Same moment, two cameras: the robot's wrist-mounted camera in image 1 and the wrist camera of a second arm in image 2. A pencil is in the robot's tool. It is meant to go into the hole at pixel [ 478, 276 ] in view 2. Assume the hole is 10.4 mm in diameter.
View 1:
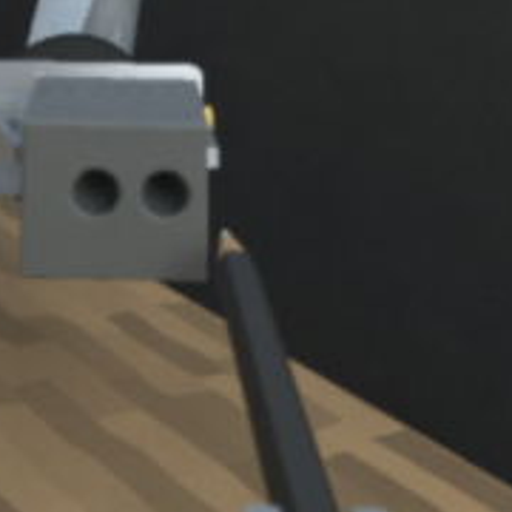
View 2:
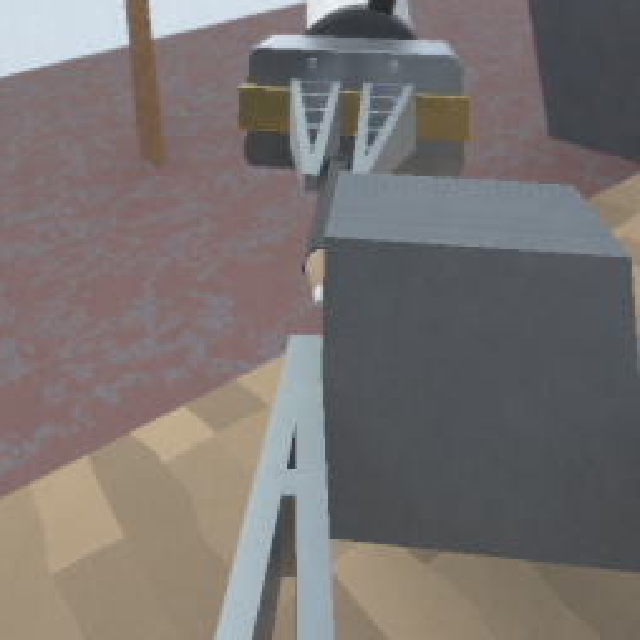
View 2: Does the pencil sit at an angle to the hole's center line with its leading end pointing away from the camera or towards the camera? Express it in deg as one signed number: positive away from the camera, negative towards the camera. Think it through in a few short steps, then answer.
Leading end at (319, 302)
50 mm back along its center line: (331, 223)
If it were straight, that would be at (336, 218)
The difference has a component of 4.5 px away from the camera
At about 4.65 px/mm, that's 4.5 / 4.65 = 1.0 mm
Its tail end leans asin(1.0 / 50) = 1° that way, so its leading end points towards the camera
=> -1
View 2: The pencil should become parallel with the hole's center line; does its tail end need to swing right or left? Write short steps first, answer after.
Leading end at (319, 302)
50 mm back along its center line: (331, 223)
If it were straight, that would be at (336, 218)
The difference has a component of 5.6 px left
At about 4.17 px/mm, that's 5.6 / 4.17 = 1.3 mm
Its tail end leans asin(1.3 / 50) = 1° that way, so its leading end points right
=> Right
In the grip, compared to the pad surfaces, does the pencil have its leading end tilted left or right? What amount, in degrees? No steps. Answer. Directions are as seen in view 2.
Right, 2°
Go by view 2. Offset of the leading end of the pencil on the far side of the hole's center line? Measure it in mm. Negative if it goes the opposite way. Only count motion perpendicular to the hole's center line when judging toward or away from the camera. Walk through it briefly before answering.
View 2: leading end at (319, 302), hole at (478, 276)
View 1: leading end at (224, 231), hole at (95, 193)
Let g be the gap along the axis, d the offset away from view 2's camera, and s the offset to the right in view 2
s ≈ -28.4 mm
In view 2 it looks 2.0 mm out along the axis: 0.32 g - 0.92 d - 0.24 s = 2.0
In view 1 it looks 5.2 mm out along the axis: 0.36 g + 0.93 d + 0.04 s = 5.2
Solving: g = 2.1 mm, d = 6.0 mm
=> 6.0
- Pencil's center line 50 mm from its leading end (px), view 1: (264, 370)
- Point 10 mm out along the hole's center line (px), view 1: (94, 212)
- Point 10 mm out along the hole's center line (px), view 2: (473, 256)
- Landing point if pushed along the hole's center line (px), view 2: (318, 307)
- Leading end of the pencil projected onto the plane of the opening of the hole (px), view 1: (223, 227)
